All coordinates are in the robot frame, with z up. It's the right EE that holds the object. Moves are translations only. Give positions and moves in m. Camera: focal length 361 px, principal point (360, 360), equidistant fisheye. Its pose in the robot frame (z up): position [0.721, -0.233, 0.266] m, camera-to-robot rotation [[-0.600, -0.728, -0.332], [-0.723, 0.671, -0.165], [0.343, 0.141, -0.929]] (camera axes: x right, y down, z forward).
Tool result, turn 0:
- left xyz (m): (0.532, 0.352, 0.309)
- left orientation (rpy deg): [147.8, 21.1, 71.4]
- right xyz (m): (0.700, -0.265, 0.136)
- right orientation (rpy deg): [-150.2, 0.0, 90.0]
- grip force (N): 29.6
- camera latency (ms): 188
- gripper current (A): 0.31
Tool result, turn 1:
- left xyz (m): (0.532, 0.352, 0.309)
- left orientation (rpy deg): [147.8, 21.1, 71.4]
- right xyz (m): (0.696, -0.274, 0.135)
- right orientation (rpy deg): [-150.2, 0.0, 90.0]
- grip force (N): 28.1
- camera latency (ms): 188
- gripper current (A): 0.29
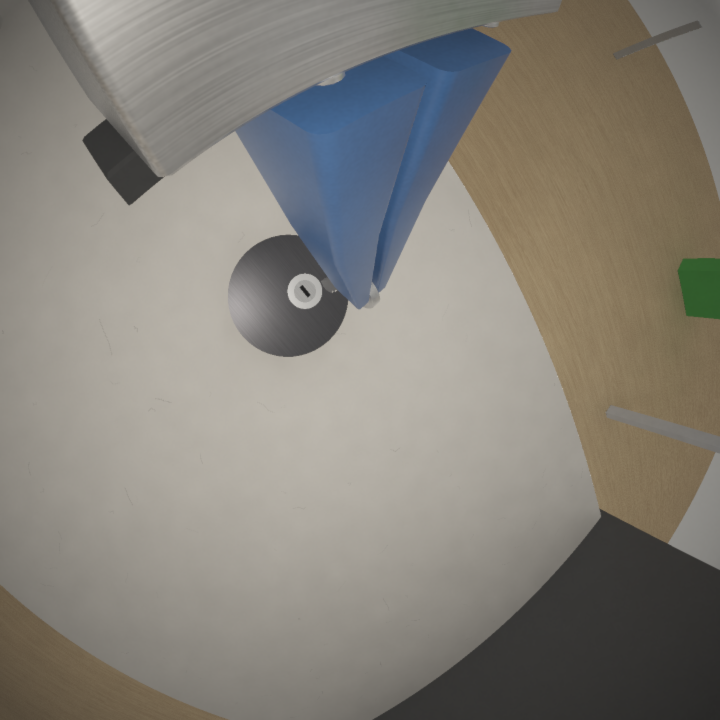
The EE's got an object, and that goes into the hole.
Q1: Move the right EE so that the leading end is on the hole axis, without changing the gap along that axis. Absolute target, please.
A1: (0.696, -0.274, 0.135)
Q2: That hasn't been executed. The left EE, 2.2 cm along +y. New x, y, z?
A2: (0.532, 0.374, 0.309)
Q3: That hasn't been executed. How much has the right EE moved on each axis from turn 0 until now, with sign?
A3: (-0.004, -0.009, -0.001)
